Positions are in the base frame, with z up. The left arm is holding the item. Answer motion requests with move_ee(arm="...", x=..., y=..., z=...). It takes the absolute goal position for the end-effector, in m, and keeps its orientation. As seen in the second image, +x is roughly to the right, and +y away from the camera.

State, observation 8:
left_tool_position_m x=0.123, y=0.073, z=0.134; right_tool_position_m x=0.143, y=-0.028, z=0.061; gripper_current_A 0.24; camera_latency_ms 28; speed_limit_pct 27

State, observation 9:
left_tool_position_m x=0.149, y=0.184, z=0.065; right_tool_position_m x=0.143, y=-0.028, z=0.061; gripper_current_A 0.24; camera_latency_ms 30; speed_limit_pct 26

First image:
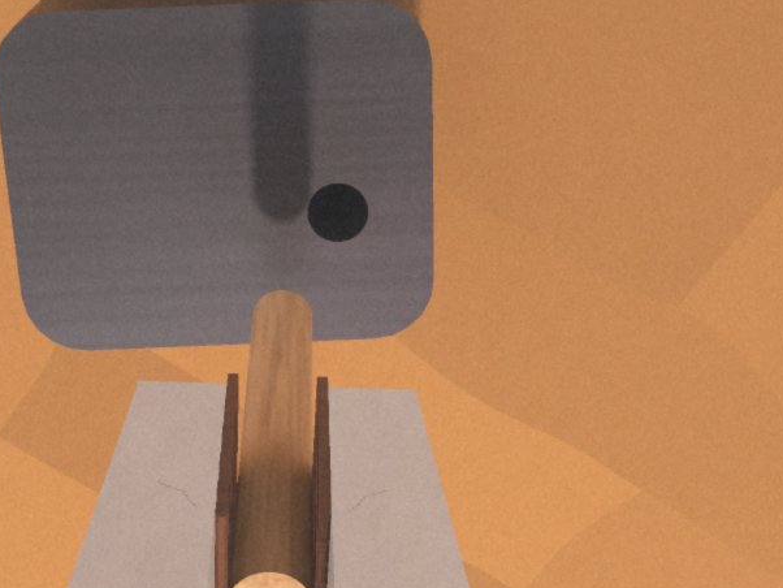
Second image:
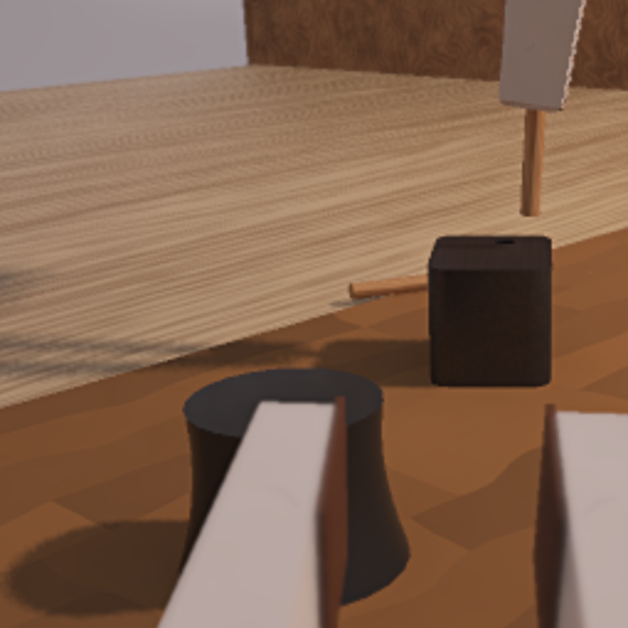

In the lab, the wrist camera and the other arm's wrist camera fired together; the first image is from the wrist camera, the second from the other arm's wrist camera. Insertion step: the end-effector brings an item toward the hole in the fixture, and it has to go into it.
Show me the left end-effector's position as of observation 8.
x=0.123, y=0.073, z=0.134

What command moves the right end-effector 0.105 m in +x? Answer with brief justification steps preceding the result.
Now at x=0.143, y=-0.028, z=0.061
Move by x=0.105, y=0.000, z=0.000
x: 0.143 + 0.105 = 0.248
y: -0.028 + 0.000 = -0.028
z: 0.061 + 0.000 = 0.061
So: move_ee(arm="right", x=0.248, y=-0.028, z=0.061)
